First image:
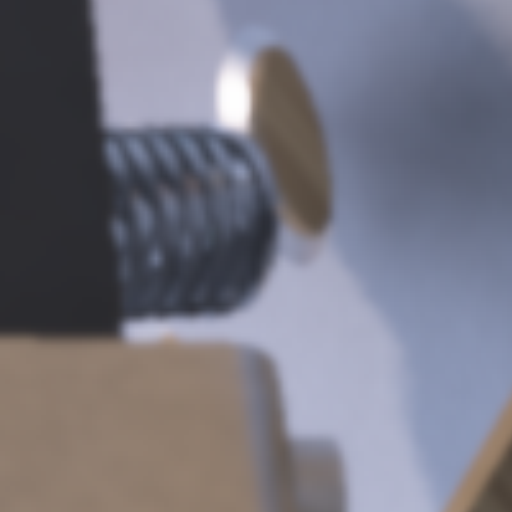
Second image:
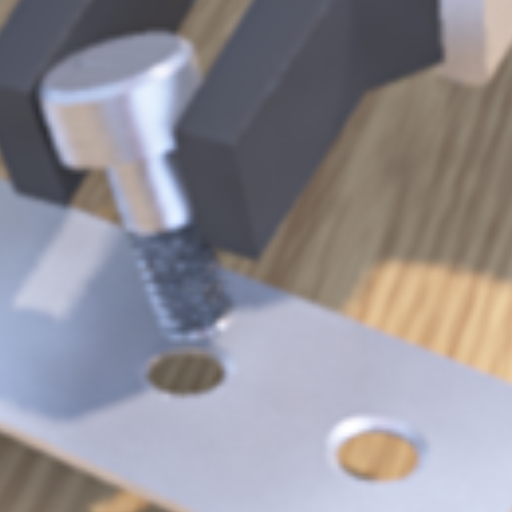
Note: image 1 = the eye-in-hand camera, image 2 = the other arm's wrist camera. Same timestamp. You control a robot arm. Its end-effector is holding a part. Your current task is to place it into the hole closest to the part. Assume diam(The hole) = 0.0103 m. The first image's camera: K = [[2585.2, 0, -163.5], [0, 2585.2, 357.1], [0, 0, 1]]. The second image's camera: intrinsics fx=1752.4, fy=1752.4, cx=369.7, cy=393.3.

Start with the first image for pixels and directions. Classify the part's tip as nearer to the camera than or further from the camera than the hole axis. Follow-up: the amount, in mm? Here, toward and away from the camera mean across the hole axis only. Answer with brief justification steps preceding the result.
The first image: leading end at x=226, y=220, hole at x=275, y=146
The second image: leading end at x=198, y=322, hole at x=185, y=366
Let g be the gap along the axis, d the offset away from the first image's camera, and s the offset downward in the first image
s ≈ 3.0 mm
In the first image it looks 3.2 mm out along the axis: 0.92 g + 0.39 d = 3.2
In the second image it looks 5.7 mm out along the axis: 0.79 g - 0.56 d + 0.24 s = 5.7
Solving: g = 4.5 mm, d = -2.5 mm
Answer: 2.5 mm nearer

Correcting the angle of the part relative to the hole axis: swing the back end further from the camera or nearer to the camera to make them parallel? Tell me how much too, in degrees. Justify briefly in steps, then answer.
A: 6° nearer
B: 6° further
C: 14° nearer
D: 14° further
If it were straight, the part would be seen about 68° from end-on
It's seen about 54° from end-on
Its back end leans 68 - 54 = 14° nearer to the camera, so its leading end points further from the camera
Answer: D

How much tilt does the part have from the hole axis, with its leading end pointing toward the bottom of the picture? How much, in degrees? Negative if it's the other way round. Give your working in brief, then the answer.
Leading end at x=226, y=220
10 mm back along its center line: x=57, y=227
If it were straight, that would be at x=42, y=269
The difference has a component of 36.3 px toward the top of the picture
At about 20.43 px/mm, that's 36.3 / 20.43 = 1.8 mm
Its back end leans asin(1.8 / 10) = 10° that way, so its leading end points toward the bottom of the picture
Answer: 10

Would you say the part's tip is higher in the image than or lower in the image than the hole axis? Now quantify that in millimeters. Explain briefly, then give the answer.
Leading end at x=226, y=220, hole at x=275, y=146
Gap along the axis ≈ 4.6 mm
Pushed straight in, it lands at x=308, y=199
Its miss has a component of 59.5 px toward the bottom of the picture
Scale that way ≈ 19.57 px/mm
Offset = 59.5 / 19.57 = 3.0 mm
Answer: 3.0 mm lower
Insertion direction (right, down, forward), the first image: [0.94, -0.25, 0.22]
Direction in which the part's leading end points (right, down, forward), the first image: [0.89, -0.06, 0.46]
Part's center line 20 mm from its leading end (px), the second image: x=152, y=182
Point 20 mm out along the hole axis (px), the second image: x=182, y=236
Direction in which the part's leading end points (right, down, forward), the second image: [0.24, 0.84, 0.49]
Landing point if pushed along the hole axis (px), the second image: x=199, y=350

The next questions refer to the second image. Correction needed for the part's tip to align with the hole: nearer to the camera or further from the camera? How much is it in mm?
3.5 mm nearer

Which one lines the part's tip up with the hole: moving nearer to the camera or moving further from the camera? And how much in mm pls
3.5 mm nearer
